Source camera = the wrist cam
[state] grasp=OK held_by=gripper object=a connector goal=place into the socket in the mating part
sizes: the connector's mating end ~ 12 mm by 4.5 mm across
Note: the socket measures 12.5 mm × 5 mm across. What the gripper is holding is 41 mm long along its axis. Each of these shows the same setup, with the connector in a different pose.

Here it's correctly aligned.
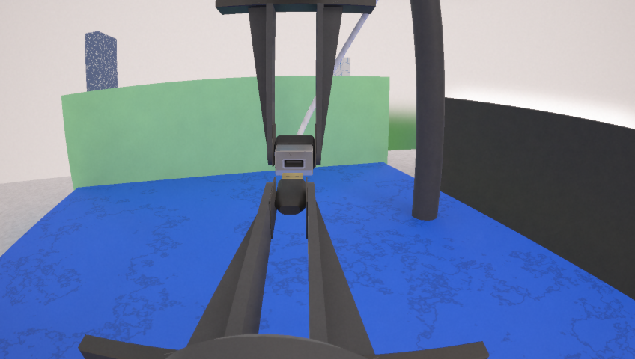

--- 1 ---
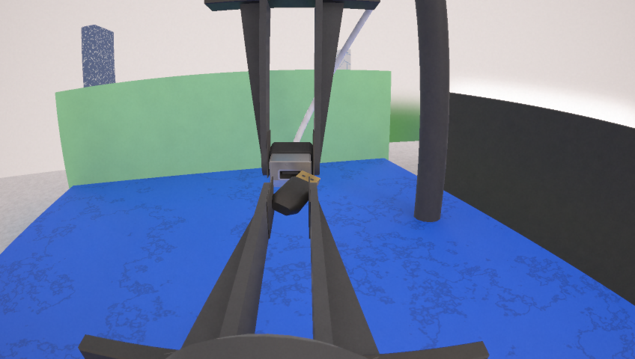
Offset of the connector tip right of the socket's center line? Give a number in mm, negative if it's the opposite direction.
11.8
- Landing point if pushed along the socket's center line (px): (310, 174)

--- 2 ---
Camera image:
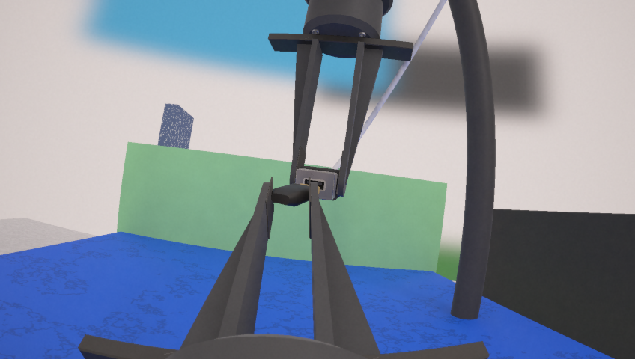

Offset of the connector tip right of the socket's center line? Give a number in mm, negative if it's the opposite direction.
-0.2
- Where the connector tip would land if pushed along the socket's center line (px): (313, 187)

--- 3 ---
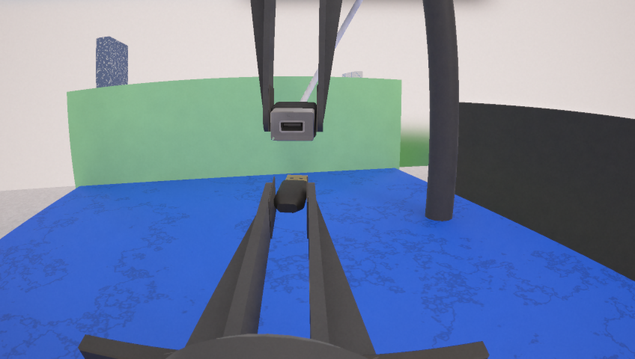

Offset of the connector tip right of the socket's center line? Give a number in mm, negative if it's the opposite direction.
10.4
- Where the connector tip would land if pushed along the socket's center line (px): (297, 177)

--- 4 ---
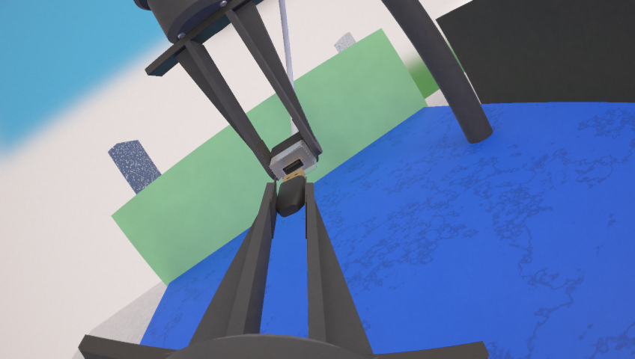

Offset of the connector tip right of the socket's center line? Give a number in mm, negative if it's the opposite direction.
1.4
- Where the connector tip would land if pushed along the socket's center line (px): (295, 170)

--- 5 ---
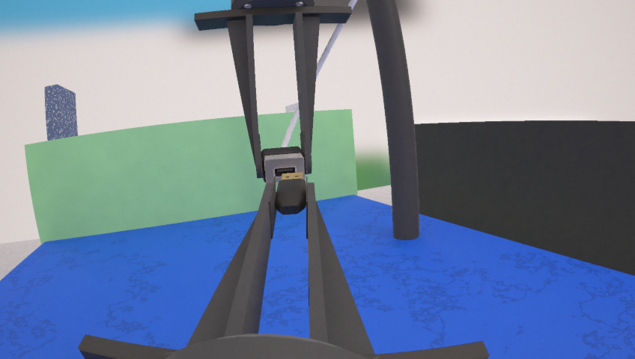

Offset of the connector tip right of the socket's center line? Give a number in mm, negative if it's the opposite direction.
3.7
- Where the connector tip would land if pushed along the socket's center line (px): (291, 172)

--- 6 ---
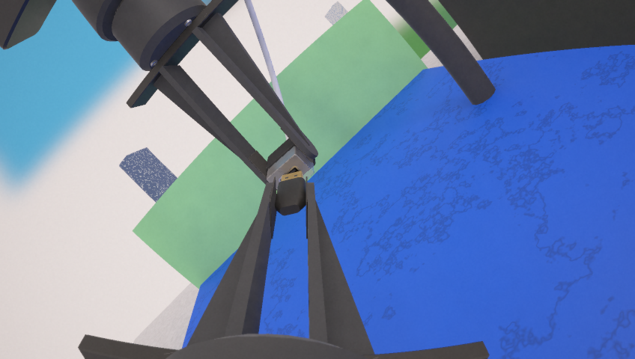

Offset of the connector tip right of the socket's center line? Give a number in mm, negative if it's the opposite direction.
1.5
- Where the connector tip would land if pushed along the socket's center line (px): (292, 174)
